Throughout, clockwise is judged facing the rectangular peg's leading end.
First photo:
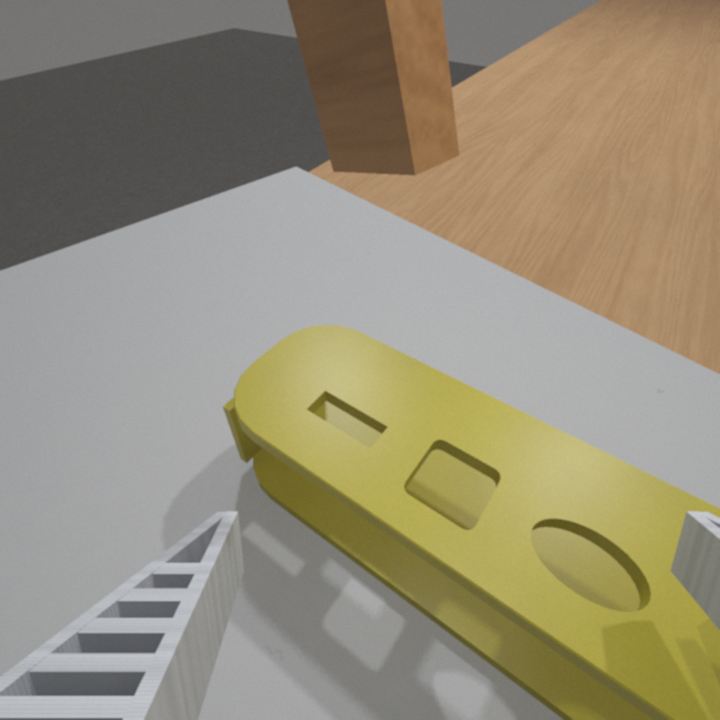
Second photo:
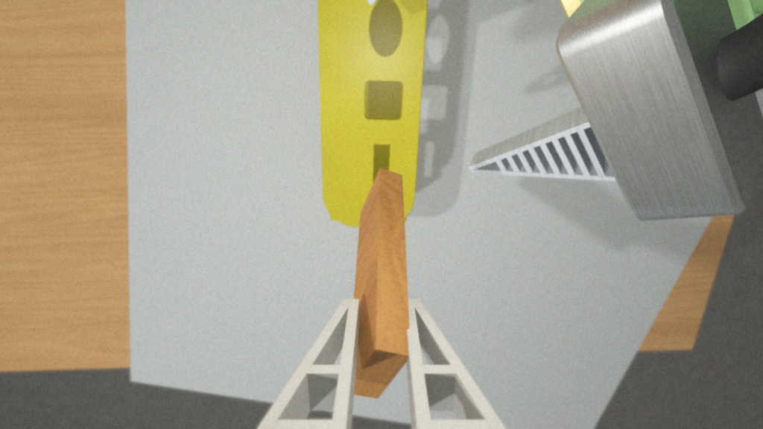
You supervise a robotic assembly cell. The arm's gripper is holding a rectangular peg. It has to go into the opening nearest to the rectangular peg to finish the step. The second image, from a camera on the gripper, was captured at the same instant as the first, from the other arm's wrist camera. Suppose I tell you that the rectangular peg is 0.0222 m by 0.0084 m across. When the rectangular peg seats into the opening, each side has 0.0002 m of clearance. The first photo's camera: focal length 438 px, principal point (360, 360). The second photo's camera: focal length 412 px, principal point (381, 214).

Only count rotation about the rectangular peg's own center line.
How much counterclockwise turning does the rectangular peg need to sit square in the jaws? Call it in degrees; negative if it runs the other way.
-20
